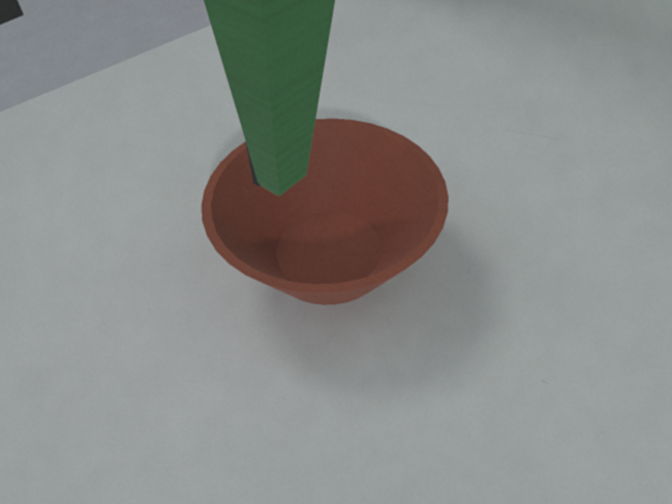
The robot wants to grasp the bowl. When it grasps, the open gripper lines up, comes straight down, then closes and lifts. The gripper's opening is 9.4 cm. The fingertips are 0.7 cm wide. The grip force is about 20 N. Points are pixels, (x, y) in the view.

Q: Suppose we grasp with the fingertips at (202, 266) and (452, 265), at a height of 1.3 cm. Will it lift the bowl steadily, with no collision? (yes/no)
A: yes
